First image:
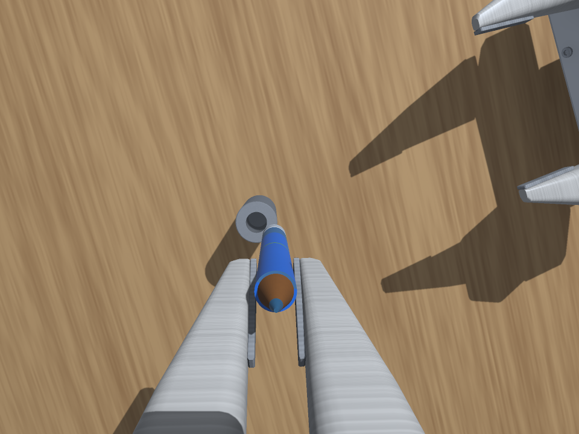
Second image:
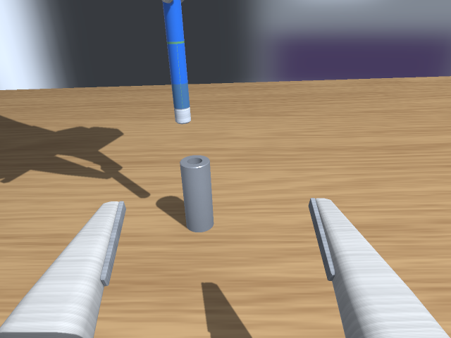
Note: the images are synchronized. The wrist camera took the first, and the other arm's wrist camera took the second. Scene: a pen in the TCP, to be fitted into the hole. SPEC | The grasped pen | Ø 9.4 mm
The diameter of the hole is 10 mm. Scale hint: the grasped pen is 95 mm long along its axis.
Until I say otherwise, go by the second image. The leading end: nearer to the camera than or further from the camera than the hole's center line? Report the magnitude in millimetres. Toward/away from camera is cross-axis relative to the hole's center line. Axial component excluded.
6.8 mm nearer
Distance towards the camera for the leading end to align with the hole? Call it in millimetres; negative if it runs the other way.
-6.8
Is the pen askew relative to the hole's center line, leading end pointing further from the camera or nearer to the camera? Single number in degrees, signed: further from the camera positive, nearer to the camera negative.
0
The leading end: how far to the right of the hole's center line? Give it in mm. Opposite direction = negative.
-4.9
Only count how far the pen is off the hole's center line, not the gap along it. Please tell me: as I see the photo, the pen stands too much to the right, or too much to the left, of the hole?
Too much to the left
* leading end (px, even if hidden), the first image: (274, 235)
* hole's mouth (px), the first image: (256, 222)
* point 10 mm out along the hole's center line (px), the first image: (255, 225)
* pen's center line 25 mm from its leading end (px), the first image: (274, 246)
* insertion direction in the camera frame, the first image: [-0.03, -0.11, 0.99]
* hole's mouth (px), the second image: (194, 160)
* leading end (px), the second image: (183, 122)
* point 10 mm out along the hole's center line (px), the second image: (193, 147)
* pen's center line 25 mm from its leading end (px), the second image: (179, 80)
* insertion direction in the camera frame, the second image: [0.04, 0.89, 0.44]
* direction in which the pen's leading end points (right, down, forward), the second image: [0.04, 0.89, 0.44]
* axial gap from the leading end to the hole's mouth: 29.5 mm
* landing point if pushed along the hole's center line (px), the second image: (187, 166)
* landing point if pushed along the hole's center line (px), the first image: (273, 226)
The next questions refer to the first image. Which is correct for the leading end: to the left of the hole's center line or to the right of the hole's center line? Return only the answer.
right
